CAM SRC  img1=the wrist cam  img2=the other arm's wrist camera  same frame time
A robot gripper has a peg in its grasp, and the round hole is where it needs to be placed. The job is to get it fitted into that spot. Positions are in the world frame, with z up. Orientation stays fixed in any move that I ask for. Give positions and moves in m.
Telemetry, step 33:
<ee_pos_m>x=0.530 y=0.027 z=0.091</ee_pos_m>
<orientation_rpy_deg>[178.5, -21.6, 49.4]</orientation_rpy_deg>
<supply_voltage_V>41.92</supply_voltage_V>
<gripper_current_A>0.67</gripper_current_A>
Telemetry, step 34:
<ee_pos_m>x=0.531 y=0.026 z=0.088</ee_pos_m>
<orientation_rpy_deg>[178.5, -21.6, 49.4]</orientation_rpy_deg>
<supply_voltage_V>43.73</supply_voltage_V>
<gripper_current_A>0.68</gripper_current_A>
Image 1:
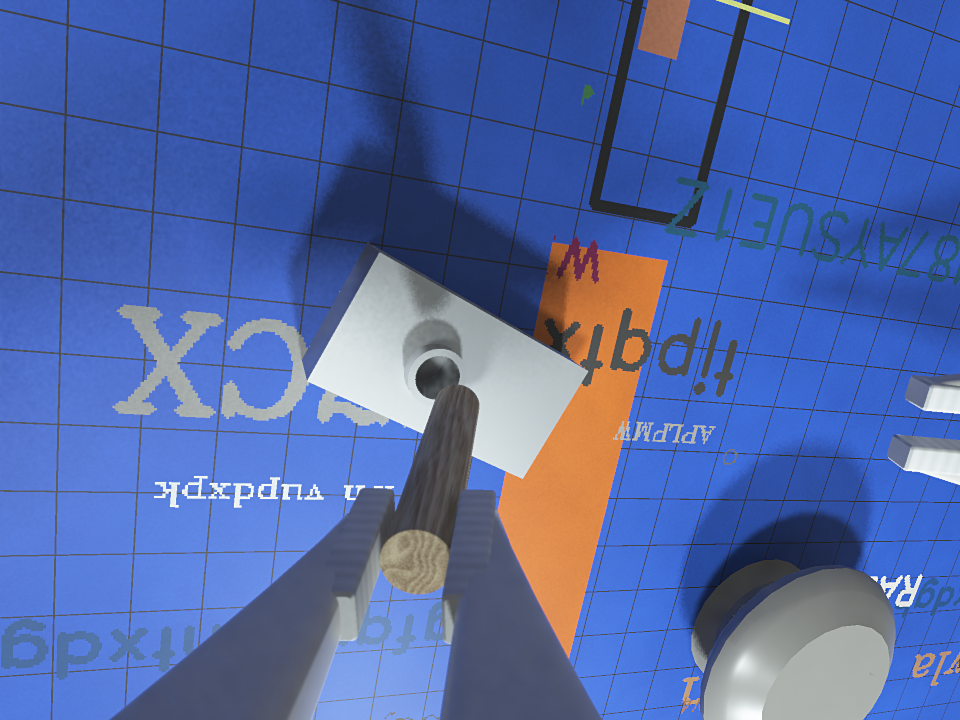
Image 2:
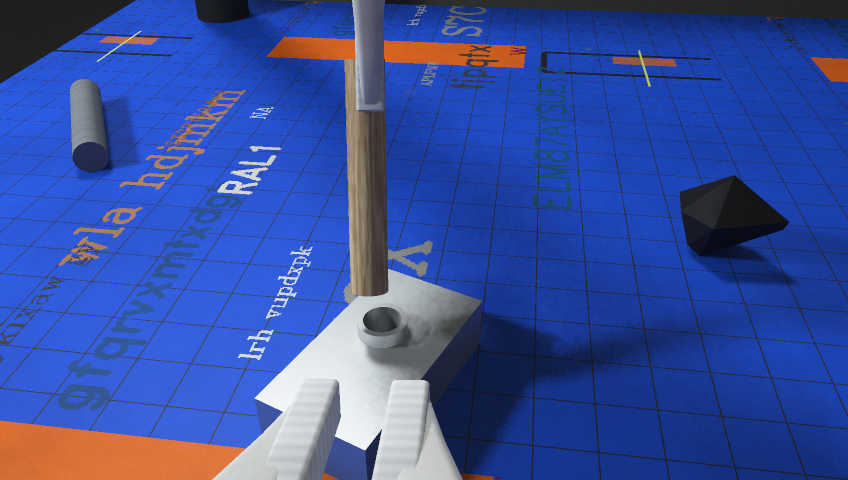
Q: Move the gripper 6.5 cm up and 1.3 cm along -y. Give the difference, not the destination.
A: x=0.000 y=-0.013 z=0.065
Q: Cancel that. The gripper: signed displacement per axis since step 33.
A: x=0.001 y=-0.001 z=-0.003
